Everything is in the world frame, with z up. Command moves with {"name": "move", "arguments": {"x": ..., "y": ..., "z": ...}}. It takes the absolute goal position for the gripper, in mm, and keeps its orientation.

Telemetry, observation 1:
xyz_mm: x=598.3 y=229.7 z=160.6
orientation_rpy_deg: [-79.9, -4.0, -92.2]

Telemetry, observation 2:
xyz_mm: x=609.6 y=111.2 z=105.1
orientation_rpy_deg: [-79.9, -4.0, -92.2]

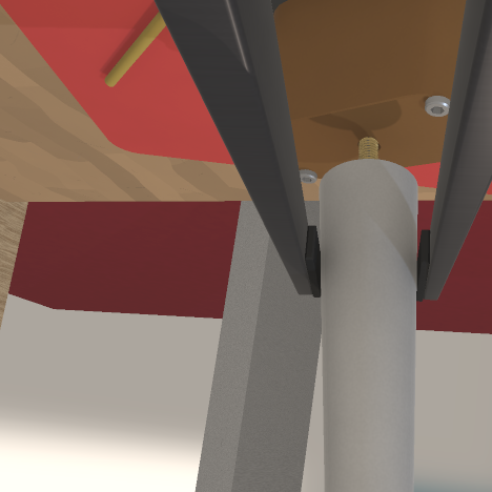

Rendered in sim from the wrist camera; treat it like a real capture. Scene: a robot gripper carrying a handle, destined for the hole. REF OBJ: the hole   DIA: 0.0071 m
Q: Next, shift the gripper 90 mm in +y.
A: {"name": "move", "arguments": {"x": 609.6, "y": 201.2, "z": 105.1}}
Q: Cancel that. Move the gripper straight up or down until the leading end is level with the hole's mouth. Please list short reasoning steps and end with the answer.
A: Now at x=609.6 y=111.2 z=105.1
Move by x=0.0 y=0.0 z=-0.7
x: 609.6 + 0.0 = 609.6
y: 111.2 + 0.0 = 111.2
z: 105.1 - 0.7 = 104.4
=> {"name": "move", "arguments": {"x": 609.6, "y": 111.2, "z": 104.4}}
